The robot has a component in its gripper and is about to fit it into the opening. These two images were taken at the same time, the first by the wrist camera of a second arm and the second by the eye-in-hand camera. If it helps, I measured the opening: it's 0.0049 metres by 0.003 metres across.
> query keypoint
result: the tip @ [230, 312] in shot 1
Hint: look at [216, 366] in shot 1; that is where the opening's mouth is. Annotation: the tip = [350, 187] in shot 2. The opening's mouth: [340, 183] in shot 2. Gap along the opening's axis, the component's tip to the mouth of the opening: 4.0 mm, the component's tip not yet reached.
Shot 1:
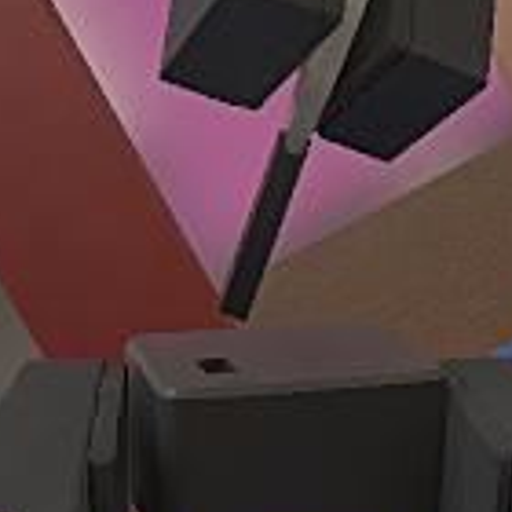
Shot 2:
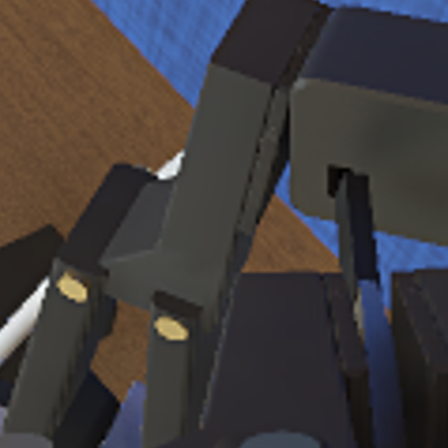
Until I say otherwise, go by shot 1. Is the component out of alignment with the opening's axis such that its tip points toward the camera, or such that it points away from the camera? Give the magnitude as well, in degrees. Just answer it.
toward, 3°

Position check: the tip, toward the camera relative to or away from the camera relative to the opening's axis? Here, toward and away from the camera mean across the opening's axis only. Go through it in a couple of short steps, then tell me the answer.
Shot 1: tip at [230, 312], opening at [216, 366]
Shot 2: tip at [350, 187], opening at [340, 183]
Let g be the gap along the axis, d the offset away from shot 1's camera, and s the offset to the right in shot 1
s ≈ 1.3 mm
In shot 1 it looks 4.9 mm out along the axis: 0.96 g + 0.27 d = 4.9
In shot 2 it looks 0.0 mm out along the axis: 0.69 g - 0.72 d - 0.01 s = 0.0
Solving: g = 4.0 mm, d = 3.8 mm
Answer: away

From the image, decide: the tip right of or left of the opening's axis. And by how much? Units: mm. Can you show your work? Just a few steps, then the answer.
Tip at [230, 312], opening at [216, 366]
Gap along the axis ≈ 4.0 mm
Pushed straight in, it lands at [230, 355]
Its miss has a component of 14.3 px right
Scale that way ≈ 10.99 px/mm
Offset = 14.3 / 10.99 = 1.3 mm
Answer: right, 1.3 mm

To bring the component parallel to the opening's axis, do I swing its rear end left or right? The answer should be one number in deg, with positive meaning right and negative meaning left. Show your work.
Tip at [230, 312]
20 mm back along its center line: [305, 107]
If it were straight, that would be at [231, 94]
The difference has a component of 74.6 px right
At about 11.1 px/mm, that's 74.6 / 11.1 = 6.7 mm
Its rear end leans asin(6.7 / 20) = 20° that way, so its tip points left
Answer: -20

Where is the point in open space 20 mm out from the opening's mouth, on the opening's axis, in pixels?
[216, 141]

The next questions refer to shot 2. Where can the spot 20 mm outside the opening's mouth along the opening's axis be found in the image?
[285, 306]

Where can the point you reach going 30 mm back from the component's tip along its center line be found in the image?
[373, 412]

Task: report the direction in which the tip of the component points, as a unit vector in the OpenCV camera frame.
[-0.03, -0.65, 0.76]

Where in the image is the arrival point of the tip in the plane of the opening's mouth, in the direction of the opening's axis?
[360, 164]

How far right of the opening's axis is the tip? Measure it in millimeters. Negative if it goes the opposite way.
1.3

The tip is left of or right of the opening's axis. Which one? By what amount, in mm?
right, 1.3 mm

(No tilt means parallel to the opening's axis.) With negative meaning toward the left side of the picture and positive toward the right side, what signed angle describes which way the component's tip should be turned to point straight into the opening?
+20°

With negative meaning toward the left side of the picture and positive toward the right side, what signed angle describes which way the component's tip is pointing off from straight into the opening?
-20°
